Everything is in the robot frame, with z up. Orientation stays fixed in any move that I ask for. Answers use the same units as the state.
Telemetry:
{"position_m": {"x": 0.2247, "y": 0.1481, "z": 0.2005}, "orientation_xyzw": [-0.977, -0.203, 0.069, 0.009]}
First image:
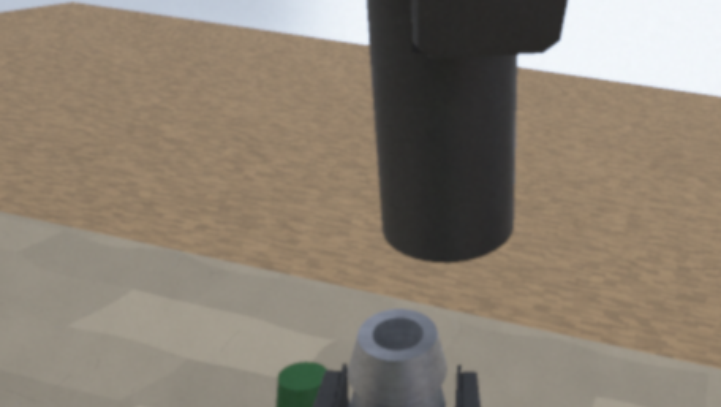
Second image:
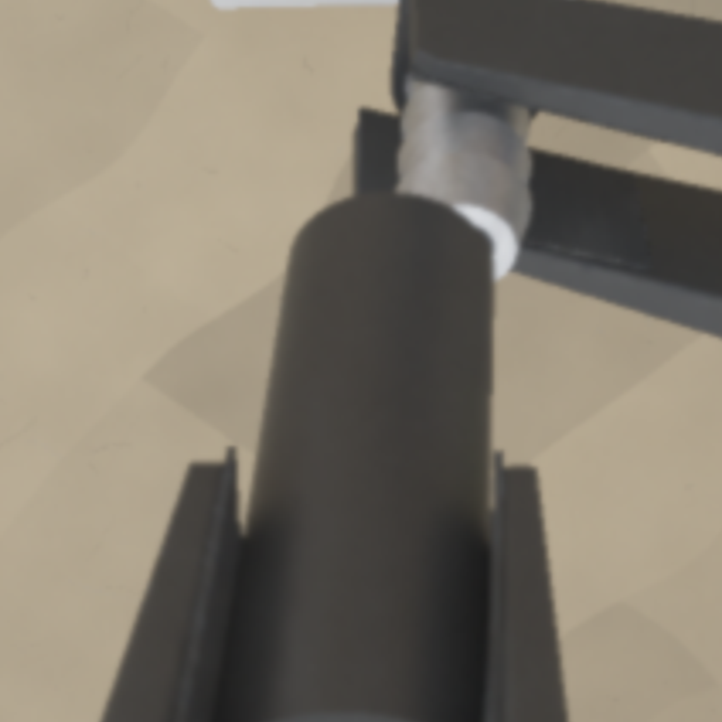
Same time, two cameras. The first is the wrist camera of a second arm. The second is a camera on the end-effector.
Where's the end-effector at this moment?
{"x": 0.2247, "y": 0.1481, "z": 0.2005}
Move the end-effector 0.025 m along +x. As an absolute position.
{"x": 0.2497, "y": 0.1481, "z": 0.2005}
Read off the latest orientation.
[-0.977, -0.203, 0.069, 0.009]
